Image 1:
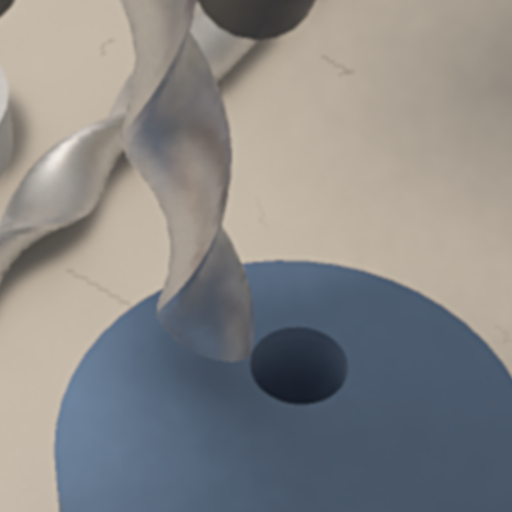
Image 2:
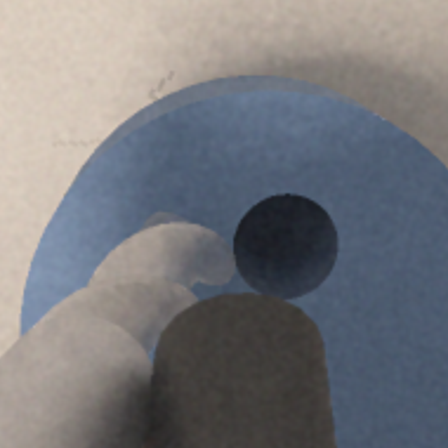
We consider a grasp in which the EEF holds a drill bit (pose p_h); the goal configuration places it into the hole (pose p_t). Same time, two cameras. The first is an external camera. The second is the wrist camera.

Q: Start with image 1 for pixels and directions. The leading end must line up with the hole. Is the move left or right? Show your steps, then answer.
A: Leading end at (209, 338), hole at (298, 365)
Gap along the axis ≈ 6.1 mm
Pushed straight in, it lands at (208, 369)
Its miss has a component of 90.0 px left
Scale that way ≈ 8.11 px/mm
Offset = 90.0 / 8.11 = 11.1 mm
=> right
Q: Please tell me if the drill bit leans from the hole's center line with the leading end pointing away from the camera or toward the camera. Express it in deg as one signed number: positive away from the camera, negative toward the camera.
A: 1
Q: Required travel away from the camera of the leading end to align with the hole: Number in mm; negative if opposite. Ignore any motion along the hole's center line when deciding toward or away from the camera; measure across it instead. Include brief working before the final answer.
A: Leading end at (209, 338), hole at (298, 365)
Gap along the axis ≈ 6.1 mm
Pushed straight in, it lands at (208, 369)
Its miss has a component of 10.6 px toward the camera
Scale that way ≈ 6.43 px/mm
Offset = 10.6 / 6.43 = 1.6 mm
=> 1.6
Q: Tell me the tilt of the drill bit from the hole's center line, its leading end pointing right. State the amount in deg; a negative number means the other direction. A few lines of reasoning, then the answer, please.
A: Leading end at (209, 338)
50 mm back along its center line: (157, 27)
If it were straight, that would be at (221, 19)
The difference has a component of 63.2 px left
At about 10.27 px/mm, that's 63.2 / 10.27 = 6.2 mm
Its tail end leans asin(6.2 / 50) = 7° that way, so its leading end points right
=> 7
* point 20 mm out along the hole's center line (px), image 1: (310, 258)
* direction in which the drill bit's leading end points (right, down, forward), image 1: [0.12, 0.58, 0.80]
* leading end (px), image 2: (189, 248)
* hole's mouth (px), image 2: (285, 247)
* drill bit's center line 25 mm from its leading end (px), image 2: (157, 291)
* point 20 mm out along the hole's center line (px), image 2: (298, 279)
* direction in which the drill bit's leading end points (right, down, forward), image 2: [0.17, -0.34, 0.92]
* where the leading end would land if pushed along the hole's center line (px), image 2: (189, 240)
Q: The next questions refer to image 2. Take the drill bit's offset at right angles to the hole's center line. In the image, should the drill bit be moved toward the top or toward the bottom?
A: Bottom
